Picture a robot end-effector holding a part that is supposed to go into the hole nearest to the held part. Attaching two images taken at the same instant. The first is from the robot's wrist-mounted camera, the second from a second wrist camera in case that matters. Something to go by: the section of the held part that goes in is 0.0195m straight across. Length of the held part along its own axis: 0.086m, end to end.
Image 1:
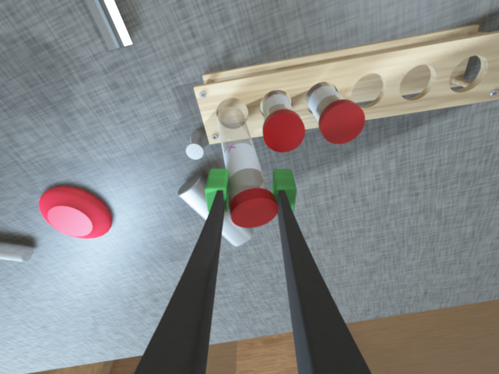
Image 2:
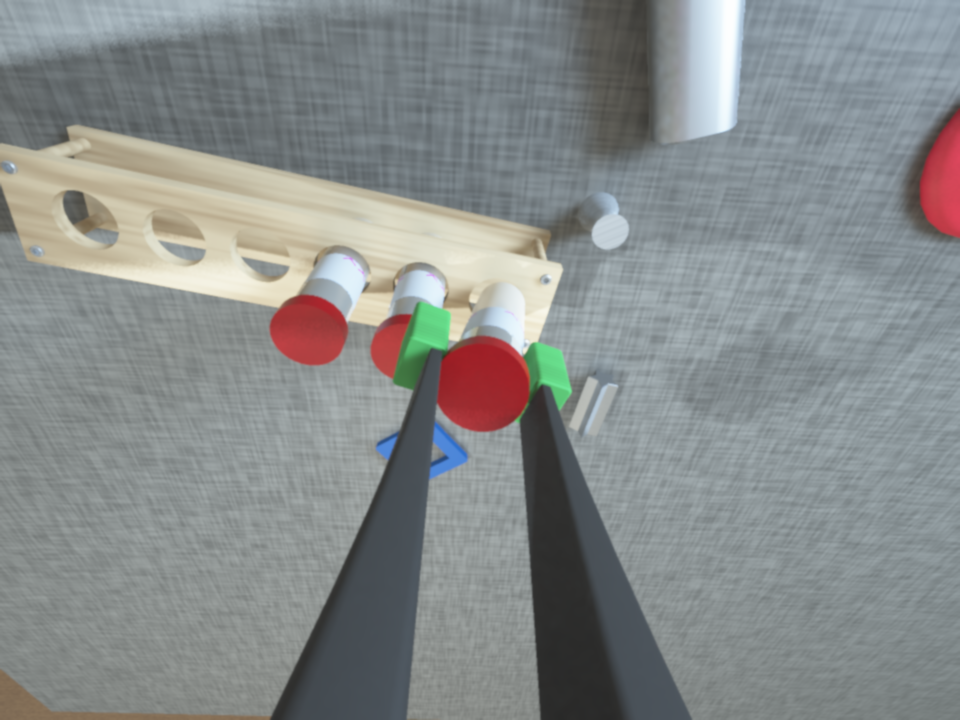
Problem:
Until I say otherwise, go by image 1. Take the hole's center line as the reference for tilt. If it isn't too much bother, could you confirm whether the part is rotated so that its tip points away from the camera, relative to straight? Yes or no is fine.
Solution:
No
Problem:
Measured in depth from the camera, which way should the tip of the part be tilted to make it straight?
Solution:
Away from the camera
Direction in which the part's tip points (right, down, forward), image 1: [-0.19, -0.72, 0.67]
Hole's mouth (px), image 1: [232, 113]
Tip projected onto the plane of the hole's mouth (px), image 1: [230, 116]
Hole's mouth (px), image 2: [496, 303]
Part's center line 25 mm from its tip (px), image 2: [497, 321]
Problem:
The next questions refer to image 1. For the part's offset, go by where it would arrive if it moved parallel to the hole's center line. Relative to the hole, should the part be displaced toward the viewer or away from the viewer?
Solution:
Toward the viewer
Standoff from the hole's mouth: 4.0 mm
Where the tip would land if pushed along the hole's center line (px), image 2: [500, 300]
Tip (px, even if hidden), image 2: [501, 305]
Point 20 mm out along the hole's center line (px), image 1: [230, 124]
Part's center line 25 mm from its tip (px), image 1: [235, 139]
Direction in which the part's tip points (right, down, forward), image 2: [0.10, -0.34, 0.93]
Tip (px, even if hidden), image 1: [230, 118]
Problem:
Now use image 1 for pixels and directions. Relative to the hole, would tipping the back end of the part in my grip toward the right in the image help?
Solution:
No
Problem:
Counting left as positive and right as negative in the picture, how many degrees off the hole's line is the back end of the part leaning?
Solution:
-13°
